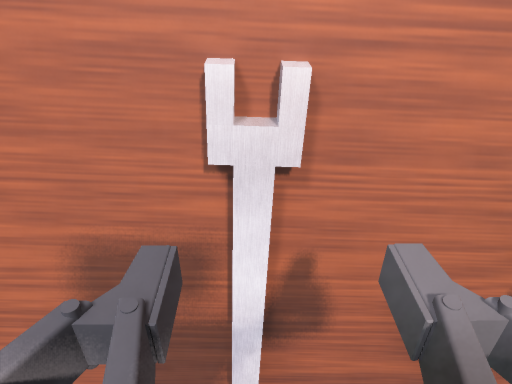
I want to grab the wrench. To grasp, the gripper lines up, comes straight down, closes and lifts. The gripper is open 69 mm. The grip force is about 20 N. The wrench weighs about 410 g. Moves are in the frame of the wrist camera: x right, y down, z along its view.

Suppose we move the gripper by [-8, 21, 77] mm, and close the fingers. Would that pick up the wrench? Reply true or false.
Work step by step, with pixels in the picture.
Open fingertips: [195, 273] and [318, 272]
Their height above the table: 6 mm
Way in: clear.
The fingers overlap it by 5 mm from their tips.
Width at the pads: 18 mm
Once gripped, the pads press on it head-on.
Weight: about 410 g
Center of mass: [250, 256], 12 mm horizontally from the middle of where it's gripped
The pads can hold that.
Answer: true
